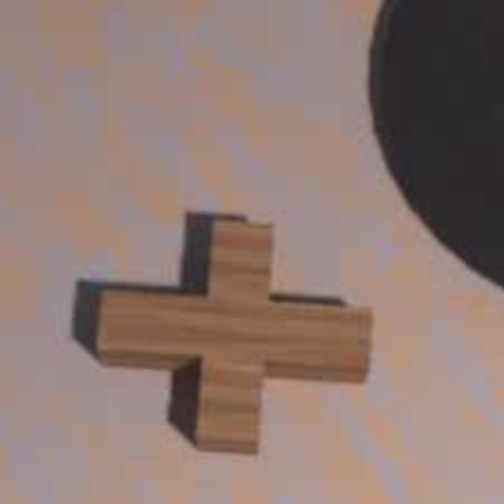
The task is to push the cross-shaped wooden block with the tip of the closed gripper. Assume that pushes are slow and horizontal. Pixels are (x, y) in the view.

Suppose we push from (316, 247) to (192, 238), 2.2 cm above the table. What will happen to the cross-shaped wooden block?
It slides, and turns counterclockwise by about 40° (seen from above).
